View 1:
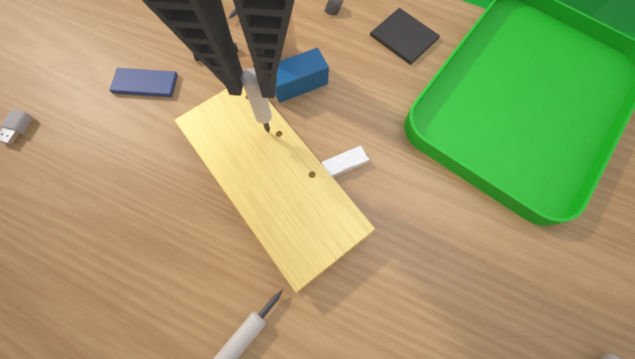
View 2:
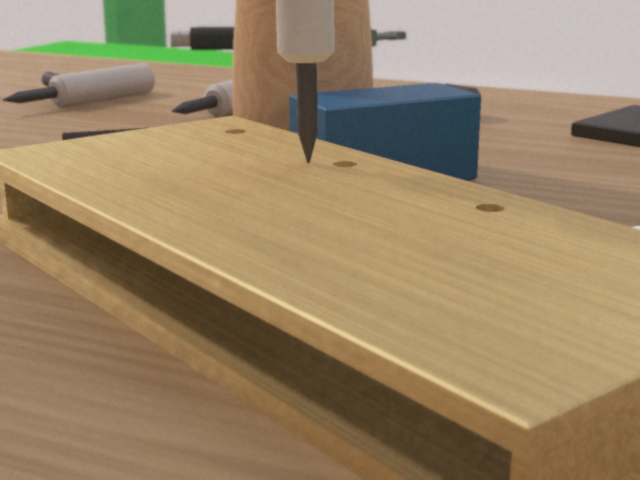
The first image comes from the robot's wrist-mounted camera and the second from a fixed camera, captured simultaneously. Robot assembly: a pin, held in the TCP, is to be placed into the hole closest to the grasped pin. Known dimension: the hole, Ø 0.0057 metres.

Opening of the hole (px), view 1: x=279, y=133
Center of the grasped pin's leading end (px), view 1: x=268, y=133
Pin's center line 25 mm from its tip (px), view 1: x=263, y=116
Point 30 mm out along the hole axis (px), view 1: x=274, y=114
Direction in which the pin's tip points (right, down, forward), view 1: [0.01, 0.35, 0.94]
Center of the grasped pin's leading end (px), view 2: x=308, y=162
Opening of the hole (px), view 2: x=344, y=164
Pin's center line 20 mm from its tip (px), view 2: x=306, y=74
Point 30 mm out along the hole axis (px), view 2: x=346, y=30
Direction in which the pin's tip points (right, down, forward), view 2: [0.02, 0.96, 0.29]
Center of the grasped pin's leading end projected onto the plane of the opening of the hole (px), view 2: x=308, y=163
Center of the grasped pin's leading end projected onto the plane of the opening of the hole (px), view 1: x=268, y=133

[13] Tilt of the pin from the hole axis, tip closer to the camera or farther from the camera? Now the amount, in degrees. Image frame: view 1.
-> 1° closer

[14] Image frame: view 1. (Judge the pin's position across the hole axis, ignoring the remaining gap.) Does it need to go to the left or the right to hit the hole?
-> right

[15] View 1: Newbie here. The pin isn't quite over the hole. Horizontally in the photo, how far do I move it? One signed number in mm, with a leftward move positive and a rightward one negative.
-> -8 mm

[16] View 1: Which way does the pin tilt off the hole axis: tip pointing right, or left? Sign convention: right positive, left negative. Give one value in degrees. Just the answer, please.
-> 1

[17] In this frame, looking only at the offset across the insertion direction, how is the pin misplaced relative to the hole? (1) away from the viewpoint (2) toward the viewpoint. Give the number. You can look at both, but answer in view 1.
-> 1

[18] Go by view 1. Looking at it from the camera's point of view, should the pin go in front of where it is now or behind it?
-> front

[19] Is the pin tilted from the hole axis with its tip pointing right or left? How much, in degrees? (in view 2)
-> 1° right
